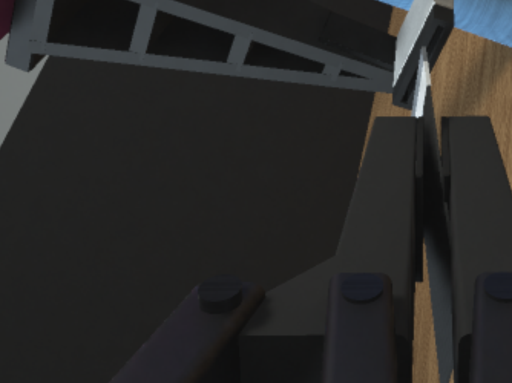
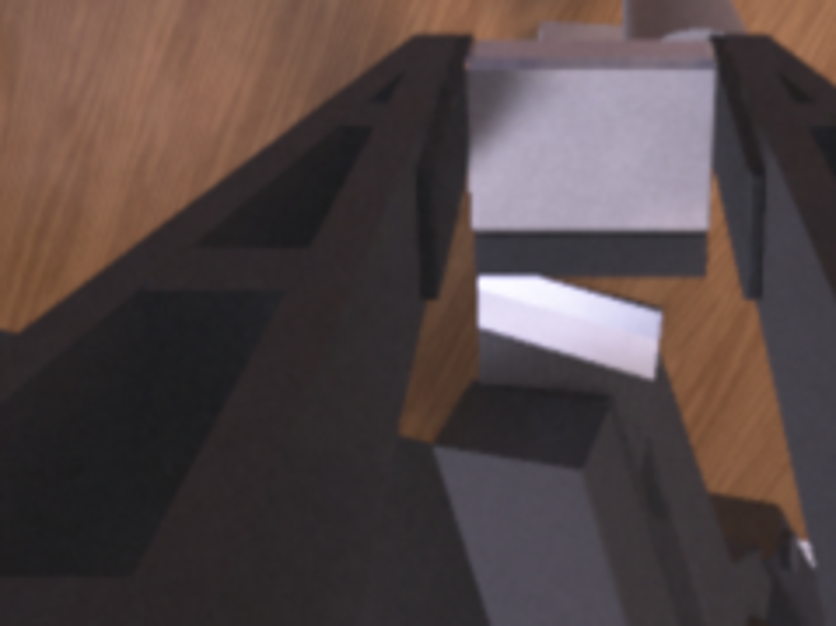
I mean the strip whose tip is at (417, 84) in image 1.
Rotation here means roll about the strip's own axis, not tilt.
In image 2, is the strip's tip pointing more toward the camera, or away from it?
Toward

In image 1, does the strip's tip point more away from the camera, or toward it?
Away

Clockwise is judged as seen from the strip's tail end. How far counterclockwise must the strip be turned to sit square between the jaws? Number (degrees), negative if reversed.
6.8
